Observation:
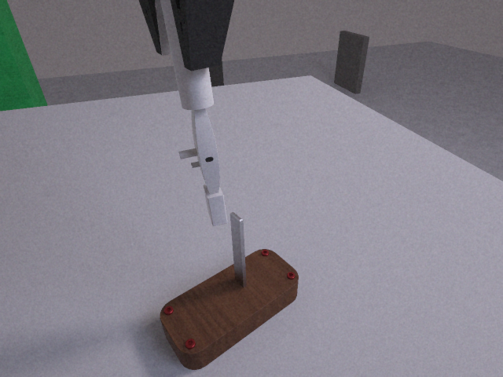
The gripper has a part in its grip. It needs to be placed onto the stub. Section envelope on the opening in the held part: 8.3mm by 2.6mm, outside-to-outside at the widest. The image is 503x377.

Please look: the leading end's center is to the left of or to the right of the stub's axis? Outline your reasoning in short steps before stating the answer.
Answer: Leading end at [217, 217], stub at [236, 215]
Gap along the axis ≈ 0.8 mm
Pushed straight on, it lands at [217, 218]
Its miss has a component of 18.8 px left
Scale that way ≈ 2.22 px/mm
Offset = 18.8 / 2.22 = 8.5 mm
Answer: left

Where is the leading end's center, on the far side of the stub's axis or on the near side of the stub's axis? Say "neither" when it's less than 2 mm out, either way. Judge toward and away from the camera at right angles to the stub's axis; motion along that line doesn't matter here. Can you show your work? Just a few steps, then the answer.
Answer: Leading end at [217, 217], stub at [236, 215]
Gap along the axis ≈ 0.8 mm
Pushed straight on, it lands at [217, 218]
Its miss has a component of 1.4 px to the near side
Scale that way ≈ 1.39 px/mm
Offset = 1.4 / 1.39 = 1.0 mm
Answer: neither

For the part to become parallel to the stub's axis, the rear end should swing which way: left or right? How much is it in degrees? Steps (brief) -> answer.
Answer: Leading end at [217, 217]
50 mm back along its center line: [198, 107]
If it were straight, that would be at [206, 109]
The difference has a component of 8.2 px left
At about 2.75 px/mm, that's 8.2 / 2.75 = 3.0 mm
Its rear end leans asin(3.0 / 50) = 3° that way, so its leading end points right
Answer: right, 3°

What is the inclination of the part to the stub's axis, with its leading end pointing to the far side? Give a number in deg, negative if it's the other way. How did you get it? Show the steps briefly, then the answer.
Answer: If it were straight, the part would be seen about 51° from end-on
It's seen about 56° from end-on
Its rear end leans 56 - 51 = 5° to the far side, so its leading end points to the near side
Answer: -5

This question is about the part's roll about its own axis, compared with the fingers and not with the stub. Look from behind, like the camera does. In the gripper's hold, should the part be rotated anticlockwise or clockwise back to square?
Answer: It should be rotated anticlockwise by 21 degrees.

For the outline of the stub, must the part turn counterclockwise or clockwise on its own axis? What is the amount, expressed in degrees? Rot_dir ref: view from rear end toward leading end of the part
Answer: counterclockwise, 21°

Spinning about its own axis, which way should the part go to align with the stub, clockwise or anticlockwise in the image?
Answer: It should go anticlockwise.
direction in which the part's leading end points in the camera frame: [0.09, 0.86, 0.49]
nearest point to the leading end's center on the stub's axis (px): [236, 214]
